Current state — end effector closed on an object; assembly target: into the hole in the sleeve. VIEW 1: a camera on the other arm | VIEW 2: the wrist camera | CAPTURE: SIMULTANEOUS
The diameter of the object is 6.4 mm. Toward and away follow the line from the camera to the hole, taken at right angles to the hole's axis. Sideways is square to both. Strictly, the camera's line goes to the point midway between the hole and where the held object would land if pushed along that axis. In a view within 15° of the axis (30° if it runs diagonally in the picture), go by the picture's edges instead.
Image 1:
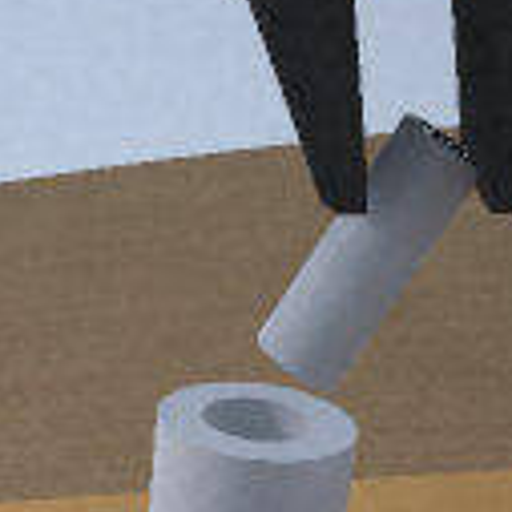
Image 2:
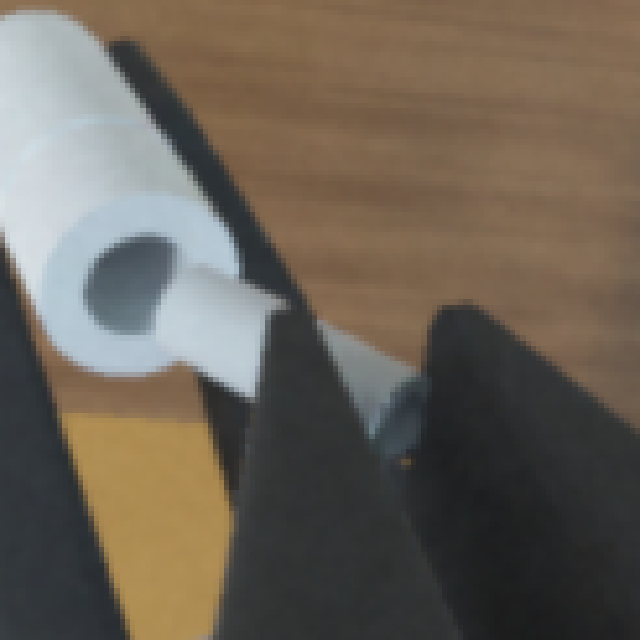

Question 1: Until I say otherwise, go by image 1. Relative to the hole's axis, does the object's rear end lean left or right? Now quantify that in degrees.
right, 28°

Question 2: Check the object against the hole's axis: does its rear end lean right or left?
right
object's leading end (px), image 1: [296, 362]
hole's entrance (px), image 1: [257, 419]
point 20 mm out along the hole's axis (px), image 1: [280, 132]
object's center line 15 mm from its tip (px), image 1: [418, 182]
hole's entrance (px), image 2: [139, 286]
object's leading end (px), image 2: [190, 309]
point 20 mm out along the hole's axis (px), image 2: [227, 448]
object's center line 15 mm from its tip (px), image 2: [361, 401]
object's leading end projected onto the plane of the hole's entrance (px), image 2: [172, 278]
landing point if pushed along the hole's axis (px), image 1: [289, 420]
